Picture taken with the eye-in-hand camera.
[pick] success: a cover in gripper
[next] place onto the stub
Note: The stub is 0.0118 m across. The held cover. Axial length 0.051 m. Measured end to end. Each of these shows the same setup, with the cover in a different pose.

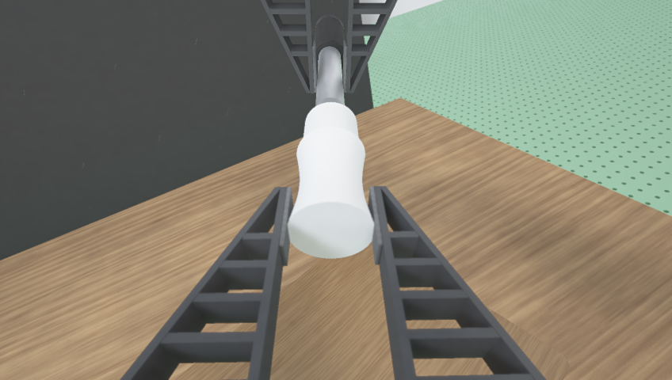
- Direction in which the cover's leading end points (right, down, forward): [-0.01, -0.68, 0.73]

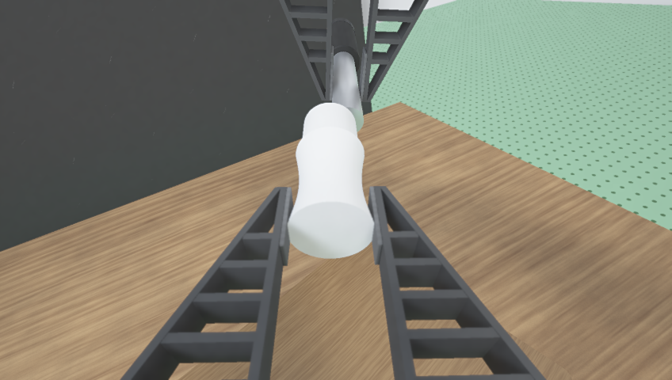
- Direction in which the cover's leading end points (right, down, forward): [-0.02, -0.68, 0.73]

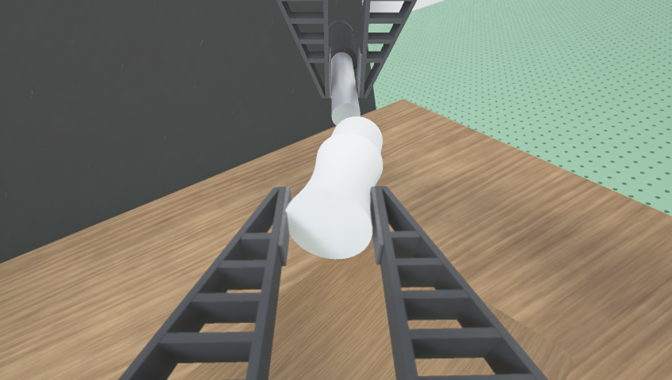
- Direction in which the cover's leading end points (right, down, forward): [0.20, -0.55, 0.81]

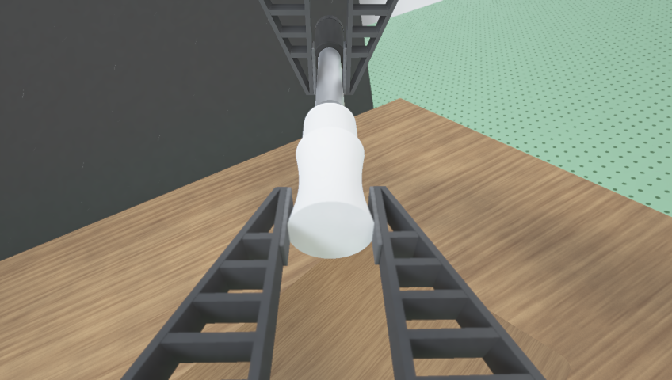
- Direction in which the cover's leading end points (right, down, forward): [-0.02, -0.68, 0.73]

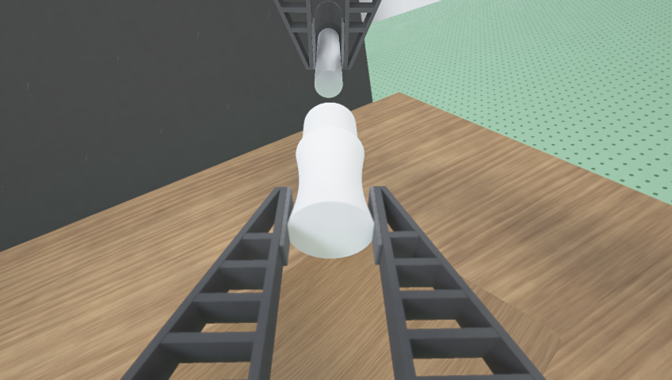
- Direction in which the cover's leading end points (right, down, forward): [-0.02, -0.68, 0.73]

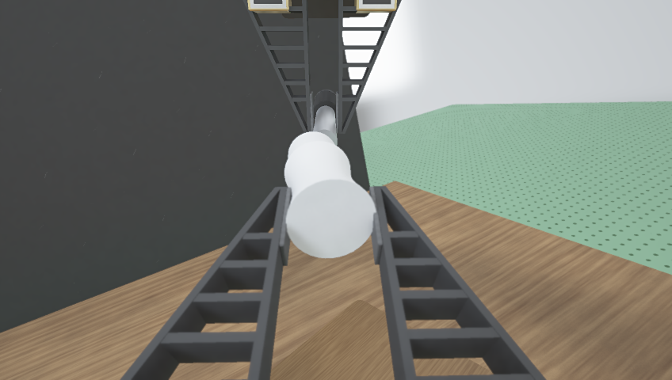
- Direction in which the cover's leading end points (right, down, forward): [-0.16, -0.41, 0.90]

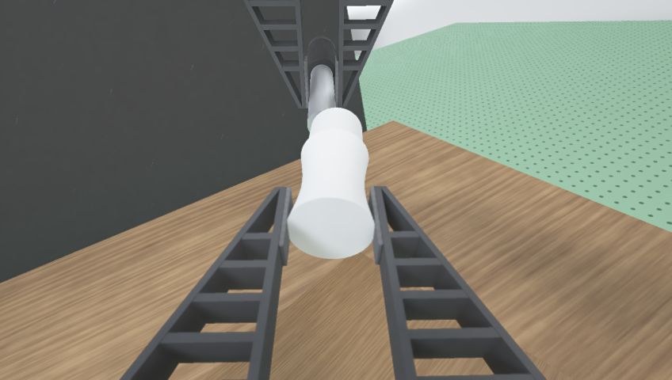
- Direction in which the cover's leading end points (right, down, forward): [0.03, -0.64, 0.77]

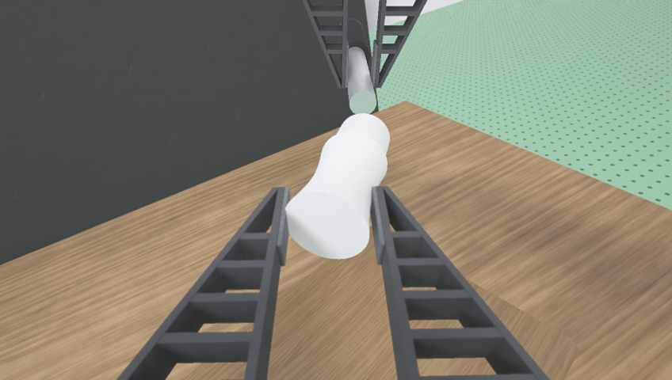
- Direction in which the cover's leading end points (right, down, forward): [0.26, -0.58, 0.77]
